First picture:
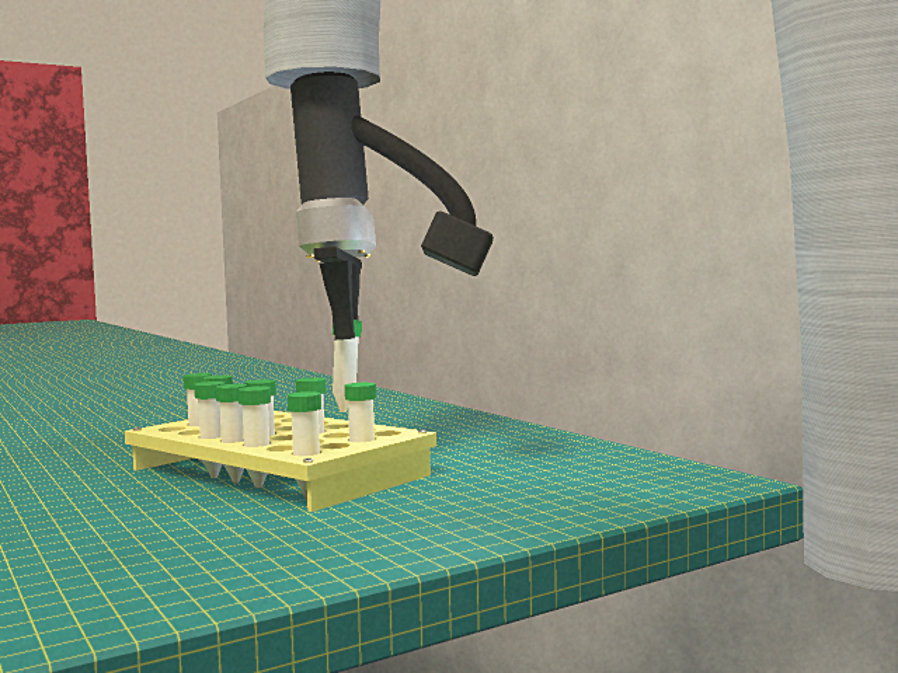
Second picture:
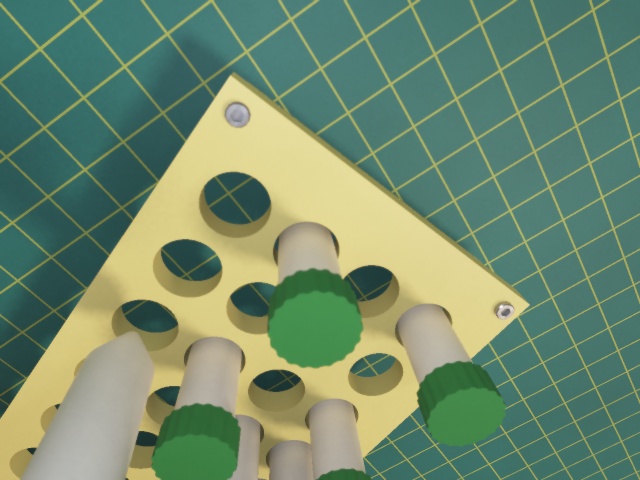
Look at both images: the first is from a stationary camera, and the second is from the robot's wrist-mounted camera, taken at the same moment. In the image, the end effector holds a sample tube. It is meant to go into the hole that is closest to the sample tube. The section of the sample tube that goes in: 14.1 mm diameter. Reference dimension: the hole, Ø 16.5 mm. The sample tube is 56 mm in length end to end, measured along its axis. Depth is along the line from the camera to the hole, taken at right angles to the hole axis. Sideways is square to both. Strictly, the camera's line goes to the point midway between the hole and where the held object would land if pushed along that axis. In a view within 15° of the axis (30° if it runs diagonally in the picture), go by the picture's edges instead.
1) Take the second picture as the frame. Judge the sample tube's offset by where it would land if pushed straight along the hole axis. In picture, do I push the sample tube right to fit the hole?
Yes

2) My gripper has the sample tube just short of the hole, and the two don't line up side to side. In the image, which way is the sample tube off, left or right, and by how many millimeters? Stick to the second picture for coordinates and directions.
Left, 2 mm

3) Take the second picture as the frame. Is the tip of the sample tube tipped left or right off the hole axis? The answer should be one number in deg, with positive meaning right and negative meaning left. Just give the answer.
-2

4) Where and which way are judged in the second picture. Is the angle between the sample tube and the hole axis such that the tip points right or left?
Left

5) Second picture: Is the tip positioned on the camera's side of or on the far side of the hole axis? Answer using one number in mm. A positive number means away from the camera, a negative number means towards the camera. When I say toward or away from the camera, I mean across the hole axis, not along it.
-3

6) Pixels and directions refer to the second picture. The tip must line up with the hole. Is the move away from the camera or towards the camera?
Away

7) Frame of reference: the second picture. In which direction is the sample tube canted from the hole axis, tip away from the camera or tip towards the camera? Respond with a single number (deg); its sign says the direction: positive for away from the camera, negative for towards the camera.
7

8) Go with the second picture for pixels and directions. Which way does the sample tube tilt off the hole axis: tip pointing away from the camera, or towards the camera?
Away
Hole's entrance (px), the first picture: (338, 426)
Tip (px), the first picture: (343, 411)
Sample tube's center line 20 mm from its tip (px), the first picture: (344, 379)
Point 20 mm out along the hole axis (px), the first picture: (336, 393)
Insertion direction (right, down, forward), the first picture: [0.03, 1.00, 0.09]
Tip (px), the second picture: (132, 337)
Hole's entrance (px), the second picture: (145, 326)
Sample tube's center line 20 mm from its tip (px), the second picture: (109, 395)
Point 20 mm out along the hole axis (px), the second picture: (119, 383)
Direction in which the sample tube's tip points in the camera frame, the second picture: [-0.20, -0.34, 0.92]
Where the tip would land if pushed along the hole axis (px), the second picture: (142, 315)
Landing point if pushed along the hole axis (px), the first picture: (343, 426)

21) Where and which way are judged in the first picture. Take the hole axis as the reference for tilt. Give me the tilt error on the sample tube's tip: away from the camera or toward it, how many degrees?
Away from the camera, 6°

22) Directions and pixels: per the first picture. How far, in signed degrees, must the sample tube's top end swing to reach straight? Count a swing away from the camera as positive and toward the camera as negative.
+6°
